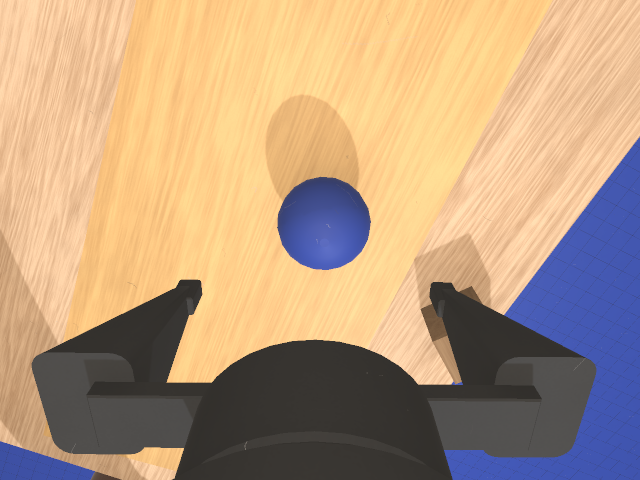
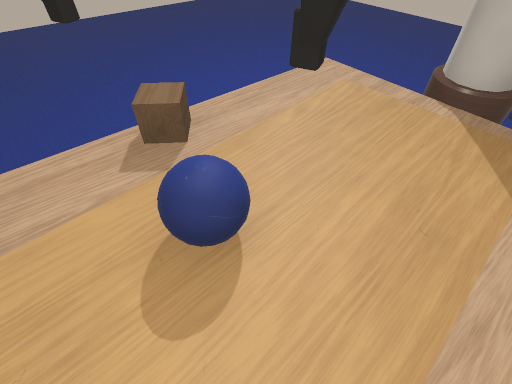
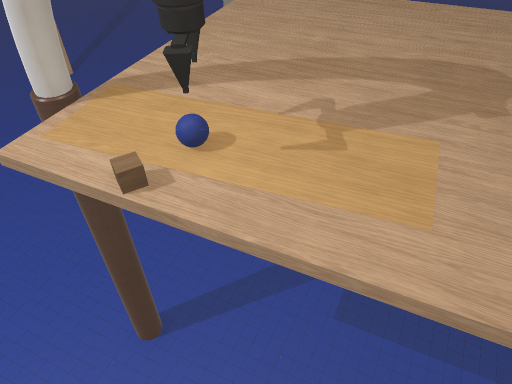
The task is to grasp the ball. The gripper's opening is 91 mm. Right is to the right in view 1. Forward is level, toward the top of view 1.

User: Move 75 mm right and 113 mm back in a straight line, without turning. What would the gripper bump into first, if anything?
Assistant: Nothing
